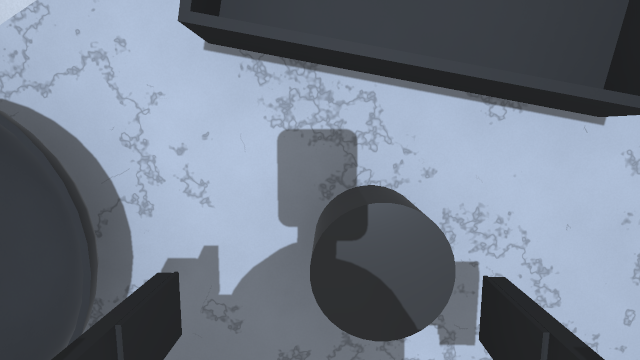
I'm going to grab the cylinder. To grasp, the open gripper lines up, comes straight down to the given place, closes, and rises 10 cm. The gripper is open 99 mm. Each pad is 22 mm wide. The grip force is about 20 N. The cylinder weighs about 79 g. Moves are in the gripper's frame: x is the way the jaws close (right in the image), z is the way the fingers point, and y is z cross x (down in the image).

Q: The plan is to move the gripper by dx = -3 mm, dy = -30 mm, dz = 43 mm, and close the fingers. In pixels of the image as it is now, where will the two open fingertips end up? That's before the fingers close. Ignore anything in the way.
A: (211, 191) and (437, 193)

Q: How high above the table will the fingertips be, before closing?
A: 10 mm

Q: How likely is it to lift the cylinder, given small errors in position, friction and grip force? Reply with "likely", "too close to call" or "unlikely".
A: unlikely
